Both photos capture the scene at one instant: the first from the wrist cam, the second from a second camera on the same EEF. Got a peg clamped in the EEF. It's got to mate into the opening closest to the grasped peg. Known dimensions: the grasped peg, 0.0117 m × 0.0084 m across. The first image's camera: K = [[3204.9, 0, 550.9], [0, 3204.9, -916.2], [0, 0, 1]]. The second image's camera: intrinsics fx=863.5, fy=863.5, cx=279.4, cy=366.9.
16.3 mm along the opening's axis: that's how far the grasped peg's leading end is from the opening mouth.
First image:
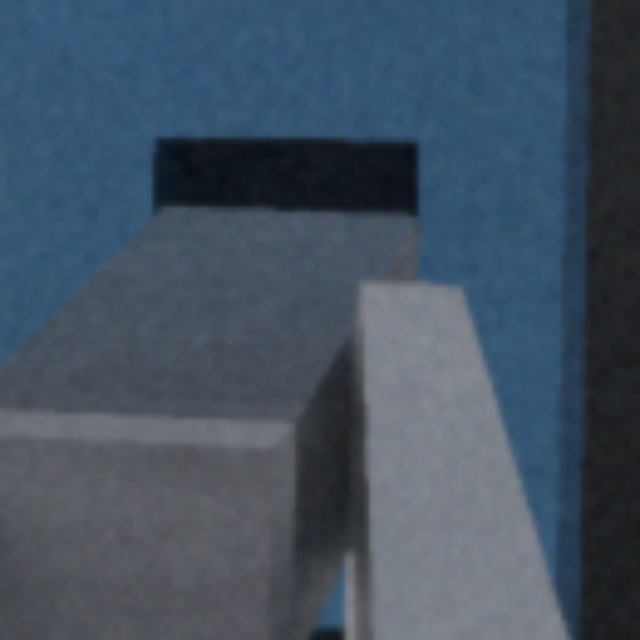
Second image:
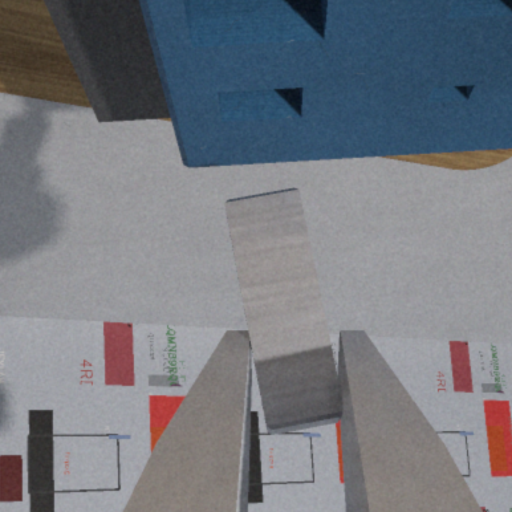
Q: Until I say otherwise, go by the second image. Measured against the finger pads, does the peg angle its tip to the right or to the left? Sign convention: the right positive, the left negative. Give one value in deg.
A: -11

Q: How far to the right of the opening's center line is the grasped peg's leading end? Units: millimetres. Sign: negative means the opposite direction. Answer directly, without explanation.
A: -0.9

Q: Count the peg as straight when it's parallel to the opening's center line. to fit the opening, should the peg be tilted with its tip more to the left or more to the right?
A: right

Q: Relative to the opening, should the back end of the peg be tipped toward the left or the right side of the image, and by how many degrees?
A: Toward the left side, 7 degrees

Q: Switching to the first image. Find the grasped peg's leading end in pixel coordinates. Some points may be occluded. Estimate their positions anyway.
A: (291, 304)

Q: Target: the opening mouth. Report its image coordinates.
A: (284, 242)

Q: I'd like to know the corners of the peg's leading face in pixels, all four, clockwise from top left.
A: (180, 219), (407, 227), (403, 391), (174, 382)

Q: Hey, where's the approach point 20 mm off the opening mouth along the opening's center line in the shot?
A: (267, 335)

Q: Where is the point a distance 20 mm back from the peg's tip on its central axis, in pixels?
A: (208, 422)

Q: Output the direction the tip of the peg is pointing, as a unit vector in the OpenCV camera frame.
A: [0.08, 0.15, 0.99]

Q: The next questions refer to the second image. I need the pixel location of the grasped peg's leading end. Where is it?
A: (261, 202)

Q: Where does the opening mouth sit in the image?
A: (261, 105)

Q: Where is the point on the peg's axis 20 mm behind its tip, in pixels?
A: (285, 322)

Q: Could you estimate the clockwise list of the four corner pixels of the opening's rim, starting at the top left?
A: (217, 92), (303, 87), (301, 117), (221, 122)

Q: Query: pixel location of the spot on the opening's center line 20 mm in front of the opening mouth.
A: (268, 222)

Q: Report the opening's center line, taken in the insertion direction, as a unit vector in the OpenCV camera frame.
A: [-0.06, -0.98, 0.18]

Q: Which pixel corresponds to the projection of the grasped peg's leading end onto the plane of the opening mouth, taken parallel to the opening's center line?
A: (255, 107)

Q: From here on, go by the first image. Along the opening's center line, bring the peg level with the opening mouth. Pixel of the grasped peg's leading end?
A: (302, 232)

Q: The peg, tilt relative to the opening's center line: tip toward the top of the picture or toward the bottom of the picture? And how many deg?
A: 0°

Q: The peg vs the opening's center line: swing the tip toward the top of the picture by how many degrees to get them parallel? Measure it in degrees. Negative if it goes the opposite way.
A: 0
